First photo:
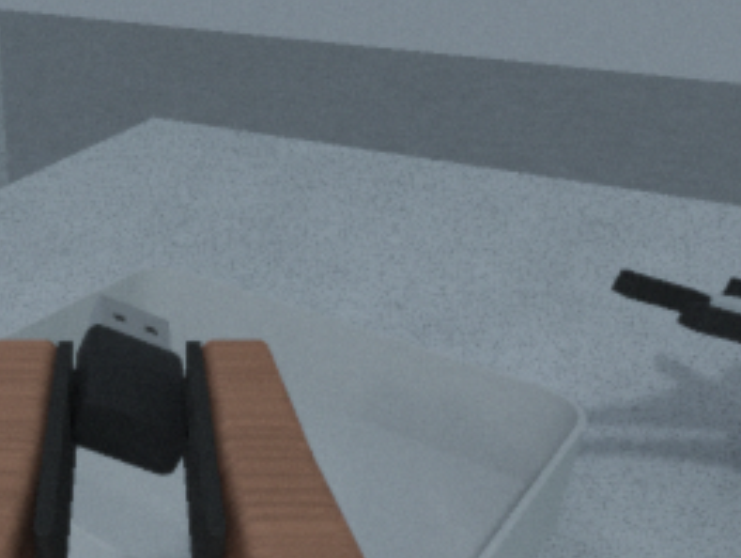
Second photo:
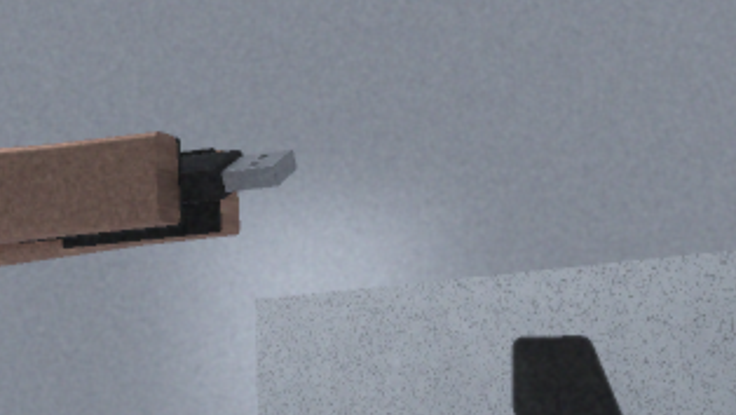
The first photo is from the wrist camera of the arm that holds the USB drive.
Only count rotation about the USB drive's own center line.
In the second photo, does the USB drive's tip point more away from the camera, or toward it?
toward
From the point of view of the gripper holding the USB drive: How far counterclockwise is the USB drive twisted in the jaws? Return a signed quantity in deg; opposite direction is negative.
-24
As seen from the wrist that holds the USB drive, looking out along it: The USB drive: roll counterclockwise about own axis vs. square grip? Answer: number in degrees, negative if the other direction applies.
-24
